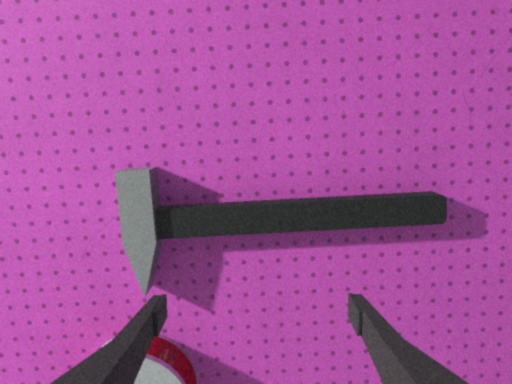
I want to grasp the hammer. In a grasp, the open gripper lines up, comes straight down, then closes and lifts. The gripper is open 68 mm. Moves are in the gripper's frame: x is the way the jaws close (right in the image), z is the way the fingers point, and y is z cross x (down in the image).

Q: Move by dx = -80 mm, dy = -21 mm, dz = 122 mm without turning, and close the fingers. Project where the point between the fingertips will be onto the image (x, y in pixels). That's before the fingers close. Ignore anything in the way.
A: (136, 196)

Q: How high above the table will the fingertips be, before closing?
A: 26 mm

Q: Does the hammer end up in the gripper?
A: No.
